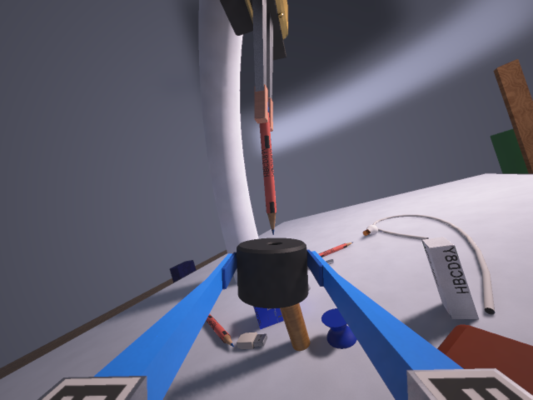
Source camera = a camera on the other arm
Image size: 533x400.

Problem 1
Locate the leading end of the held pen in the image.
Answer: (273, 234)

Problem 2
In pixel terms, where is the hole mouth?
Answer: (274, 243)

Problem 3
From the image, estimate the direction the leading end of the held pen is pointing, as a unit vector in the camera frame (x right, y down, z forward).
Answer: [0.08, 1.00, -0.01]

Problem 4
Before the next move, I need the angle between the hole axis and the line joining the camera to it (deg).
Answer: 80°

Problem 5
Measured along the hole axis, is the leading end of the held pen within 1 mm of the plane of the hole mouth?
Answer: Yes

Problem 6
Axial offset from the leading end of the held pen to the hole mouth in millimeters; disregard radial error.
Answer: 1 mm

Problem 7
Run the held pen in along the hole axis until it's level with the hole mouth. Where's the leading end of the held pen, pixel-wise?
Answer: (273, 235)

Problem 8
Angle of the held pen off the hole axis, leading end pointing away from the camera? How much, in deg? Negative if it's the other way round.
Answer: 2

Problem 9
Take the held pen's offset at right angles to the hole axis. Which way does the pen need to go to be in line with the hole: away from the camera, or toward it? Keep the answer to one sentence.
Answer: It needs to go toward the camera.

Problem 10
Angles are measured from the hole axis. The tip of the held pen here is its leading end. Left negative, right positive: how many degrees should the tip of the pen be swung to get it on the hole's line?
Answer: -2°

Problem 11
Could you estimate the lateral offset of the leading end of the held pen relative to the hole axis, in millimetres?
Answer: 39 mm
